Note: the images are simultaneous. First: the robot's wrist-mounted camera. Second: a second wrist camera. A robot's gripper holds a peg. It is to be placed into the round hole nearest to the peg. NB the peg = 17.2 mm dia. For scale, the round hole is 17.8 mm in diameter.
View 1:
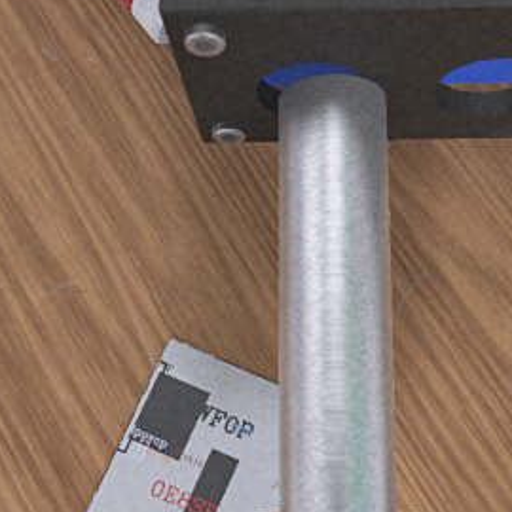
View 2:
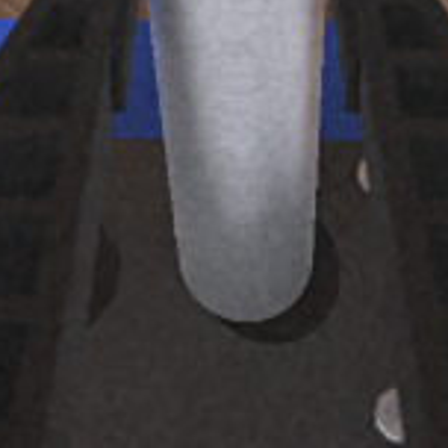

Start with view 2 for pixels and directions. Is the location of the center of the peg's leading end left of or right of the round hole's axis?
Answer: Left
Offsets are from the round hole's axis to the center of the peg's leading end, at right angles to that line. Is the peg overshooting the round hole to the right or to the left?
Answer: left
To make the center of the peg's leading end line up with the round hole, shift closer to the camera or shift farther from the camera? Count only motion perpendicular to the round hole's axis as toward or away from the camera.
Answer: Closer
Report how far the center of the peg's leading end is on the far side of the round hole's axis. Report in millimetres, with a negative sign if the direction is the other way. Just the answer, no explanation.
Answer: 2.0
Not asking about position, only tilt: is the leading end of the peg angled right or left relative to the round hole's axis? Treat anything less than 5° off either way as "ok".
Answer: ok
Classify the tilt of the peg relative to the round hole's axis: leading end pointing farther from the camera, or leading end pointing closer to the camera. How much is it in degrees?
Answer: Closer, 1°
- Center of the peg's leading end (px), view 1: [332, 101]
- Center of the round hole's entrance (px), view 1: [312, 93]
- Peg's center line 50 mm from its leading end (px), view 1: [336, 412]
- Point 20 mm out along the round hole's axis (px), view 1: [312, 212]
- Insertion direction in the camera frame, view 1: [0.01, -0.97, 0.22]
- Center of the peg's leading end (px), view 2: [245, 250]
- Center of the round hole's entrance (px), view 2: [270, 268]
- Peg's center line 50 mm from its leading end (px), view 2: [238, 54]
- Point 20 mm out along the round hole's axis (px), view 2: [271, 205]
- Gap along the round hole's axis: 0.3 mm
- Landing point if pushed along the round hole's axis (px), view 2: [245, 251]
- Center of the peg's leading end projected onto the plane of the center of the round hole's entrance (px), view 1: [332, 99]
